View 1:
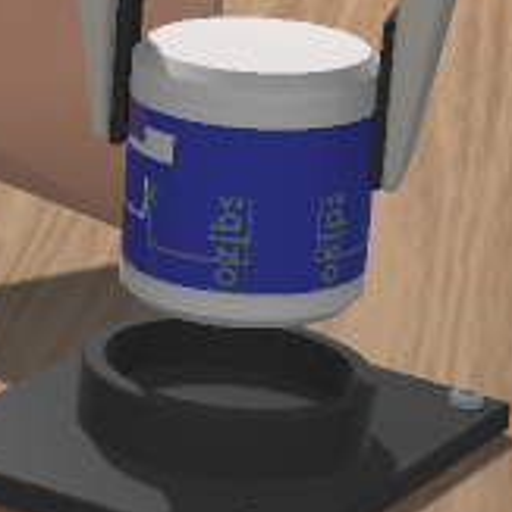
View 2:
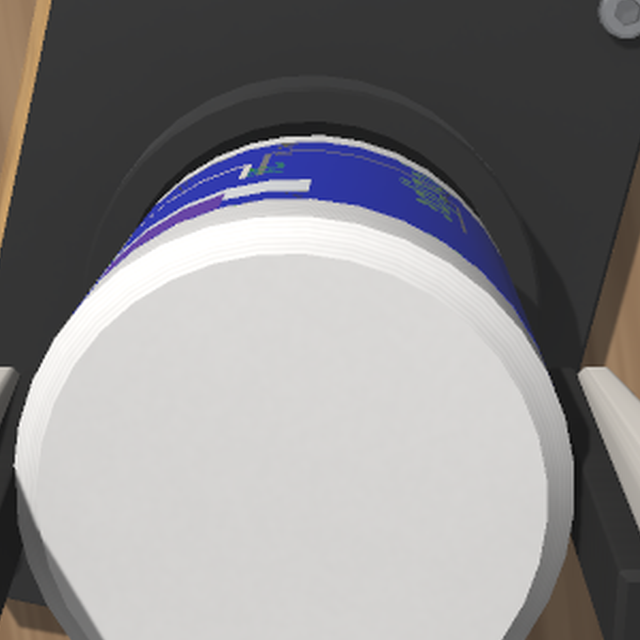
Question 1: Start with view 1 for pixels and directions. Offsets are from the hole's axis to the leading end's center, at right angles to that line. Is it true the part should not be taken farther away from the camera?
Yes
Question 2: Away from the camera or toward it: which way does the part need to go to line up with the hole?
toward
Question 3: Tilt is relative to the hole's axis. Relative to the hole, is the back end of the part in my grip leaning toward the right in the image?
No
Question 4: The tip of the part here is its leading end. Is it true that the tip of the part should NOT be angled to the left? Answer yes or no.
no
